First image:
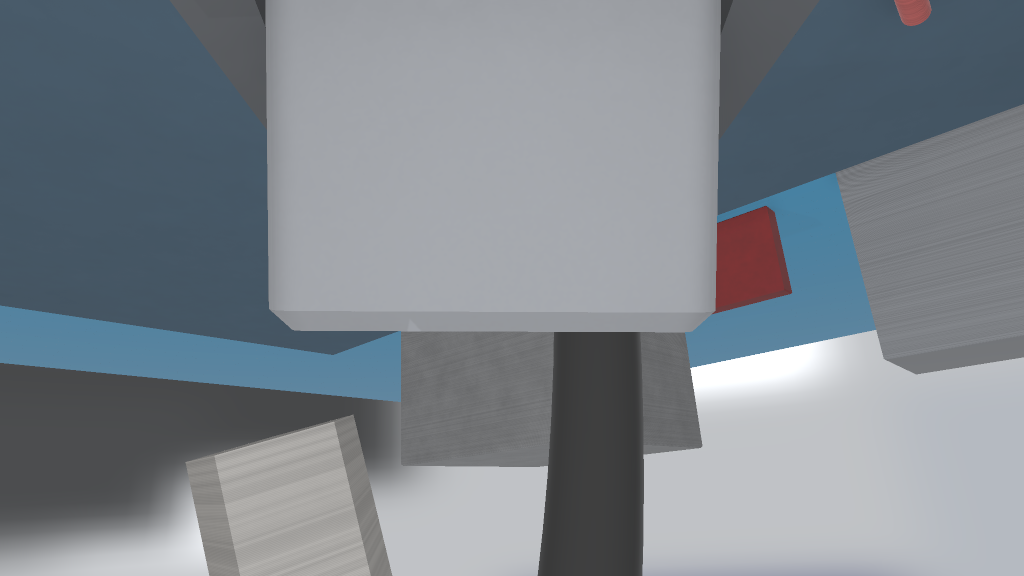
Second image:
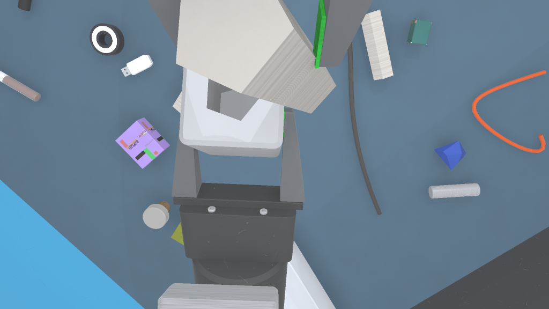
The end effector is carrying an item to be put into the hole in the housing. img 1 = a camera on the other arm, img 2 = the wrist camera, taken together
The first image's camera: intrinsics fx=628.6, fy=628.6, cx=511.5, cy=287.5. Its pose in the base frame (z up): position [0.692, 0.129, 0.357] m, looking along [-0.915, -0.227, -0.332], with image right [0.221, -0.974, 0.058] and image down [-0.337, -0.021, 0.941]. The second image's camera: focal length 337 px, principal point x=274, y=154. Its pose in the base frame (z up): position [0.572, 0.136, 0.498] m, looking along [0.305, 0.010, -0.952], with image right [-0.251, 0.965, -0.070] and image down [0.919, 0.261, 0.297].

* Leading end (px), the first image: x=274, y=437
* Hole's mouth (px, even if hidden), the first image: x=496, y=313
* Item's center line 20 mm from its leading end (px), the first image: x=303, y=565
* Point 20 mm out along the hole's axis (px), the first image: x=495, y=440
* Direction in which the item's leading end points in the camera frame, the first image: [-0.27, -0.96, 0.11]
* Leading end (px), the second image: x=305, y=83
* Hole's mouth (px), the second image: x=232, y=91
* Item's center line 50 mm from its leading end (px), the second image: x=275, y=61
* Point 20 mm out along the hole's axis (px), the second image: x=227, y=79
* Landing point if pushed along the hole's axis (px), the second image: x=301, y=94
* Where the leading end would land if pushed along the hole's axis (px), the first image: x=273, y=312
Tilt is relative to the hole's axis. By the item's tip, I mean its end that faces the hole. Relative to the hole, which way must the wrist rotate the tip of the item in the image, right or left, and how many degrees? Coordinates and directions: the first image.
Right, 13.6 degrees
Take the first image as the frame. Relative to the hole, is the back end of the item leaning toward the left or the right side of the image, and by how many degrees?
Toward the right side, 13.6 degrees
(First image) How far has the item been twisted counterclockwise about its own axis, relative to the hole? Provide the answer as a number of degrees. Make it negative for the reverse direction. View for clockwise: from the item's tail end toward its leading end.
-5.1
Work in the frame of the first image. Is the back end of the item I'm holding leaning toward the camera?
Yes.
